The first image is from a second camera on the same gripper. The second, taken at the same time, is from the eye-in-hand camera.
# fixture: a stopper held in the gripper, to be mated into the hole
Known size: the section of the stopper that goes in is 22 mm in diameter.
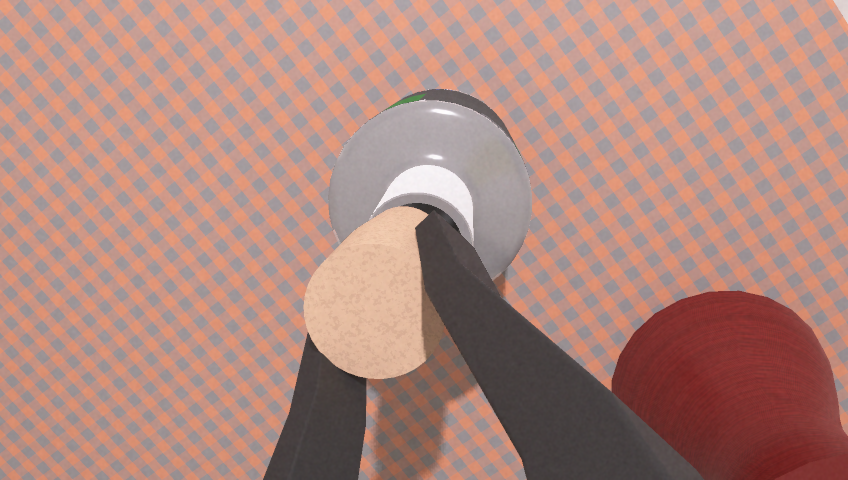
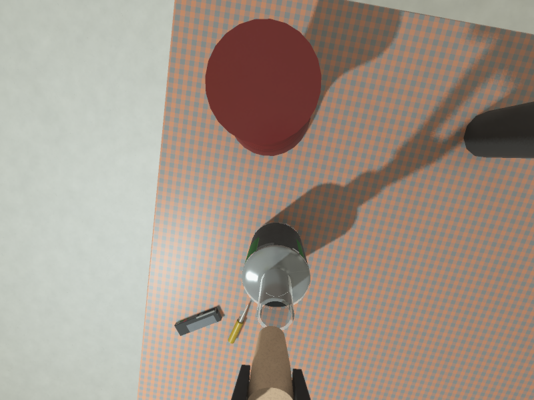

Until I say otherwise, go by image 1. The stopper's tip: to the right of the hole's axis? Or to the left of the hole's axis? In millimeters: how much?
3 mm left
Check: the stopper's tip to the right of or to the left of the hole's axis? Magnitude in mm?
3 mm left
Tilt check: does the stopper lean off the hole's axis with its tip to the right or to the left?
Right
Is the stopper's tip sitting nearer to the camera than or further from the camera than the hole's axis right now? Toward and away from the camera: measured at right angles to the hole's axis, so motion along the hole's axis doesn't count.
Nearer
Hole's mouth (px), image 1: (417, 247)
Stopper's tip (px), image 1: (404, 245)
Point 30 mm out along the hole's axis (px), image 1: (407, 286)
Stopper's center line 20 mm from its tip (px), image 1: (392, 272)
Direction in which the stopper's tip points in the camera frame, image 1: [0.09, -0.25, 0.96]
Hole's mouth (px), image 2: (275, 315)
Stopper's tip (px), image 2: (271, 337)
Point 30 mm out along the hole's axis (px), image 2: (274, 348)
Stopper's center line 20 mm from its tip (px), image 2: (271, 364)
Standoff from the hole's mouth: 16 mm
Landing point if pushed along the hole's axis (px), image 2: (272, 320)
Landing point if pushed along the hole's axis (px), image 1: (410, 228)
